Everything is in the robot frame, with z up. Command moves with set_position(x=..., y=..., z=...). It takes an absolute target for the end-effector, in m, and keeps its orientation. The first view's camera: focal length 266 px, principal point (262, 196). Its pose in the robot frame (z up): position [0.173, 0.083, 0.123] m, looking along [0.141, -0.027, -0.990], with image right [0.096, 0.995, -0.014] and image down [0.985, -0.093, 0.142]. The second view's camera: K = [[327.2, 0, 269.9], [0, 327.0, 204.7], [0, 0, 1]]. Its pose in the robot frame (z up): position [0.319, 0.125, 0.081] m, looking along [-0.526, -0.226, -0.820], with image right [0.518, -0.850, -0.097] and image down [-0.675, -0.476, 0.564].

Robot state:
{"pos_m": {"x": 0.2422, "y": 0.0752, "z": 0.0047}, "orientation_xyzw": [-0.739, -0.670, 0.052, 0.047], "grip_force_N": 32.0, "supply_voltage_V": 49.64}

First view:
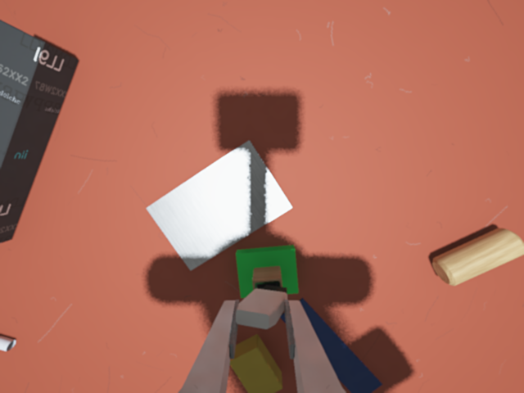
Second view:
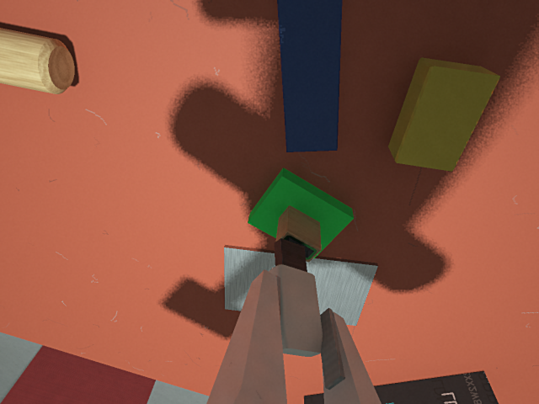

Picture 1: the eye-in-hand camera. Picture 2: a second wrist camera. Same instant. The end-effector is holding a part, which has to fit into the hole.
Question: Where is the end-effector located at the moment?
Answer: {"x": 0.2422, "y": 0.0752, "z": 0.0047}
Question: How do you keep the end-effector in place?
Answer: set_position(x=0.2422, y=0.0752, z=0.0047)
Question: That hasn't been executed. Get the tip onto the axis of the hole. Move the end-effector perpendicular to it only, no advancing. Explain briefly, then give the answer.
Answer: Now at {"x": 0.2422, "y": 0.0752, "z": 0.0047}
Move by {"x": -0.0009, "y": -0.0048, "z": 0.0000}
x: 0.2422 - 0.0009 = 0.2413
y: 0.0752 - 0.0048 = 0.0704
z: 0.0047 + 0.0000 = 0.0047
Final answer: set_position(x=0.2413, y=0.0704, z=0.0047)
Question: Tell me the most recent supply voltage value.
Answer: 49.64 V
